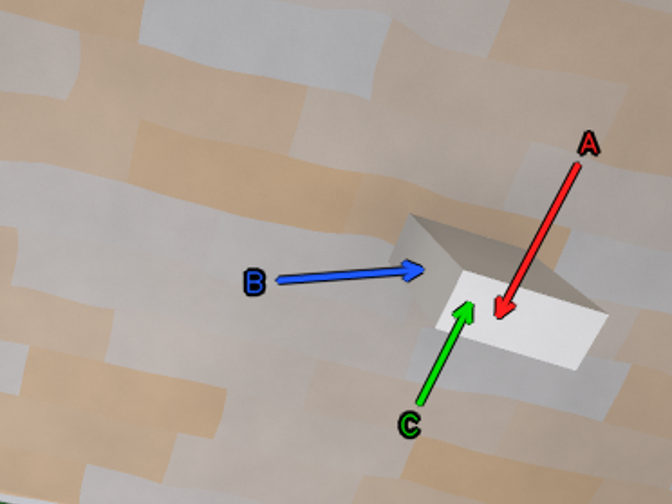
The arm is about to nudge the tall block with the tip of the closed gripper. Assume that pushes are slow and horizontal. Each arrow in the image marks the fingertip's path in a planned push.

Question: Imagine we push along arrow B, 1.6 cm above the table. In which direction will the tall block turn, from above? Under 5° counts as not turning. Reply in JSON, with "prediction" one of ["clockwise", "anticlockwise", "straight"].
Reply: {"prediction": "straight"}
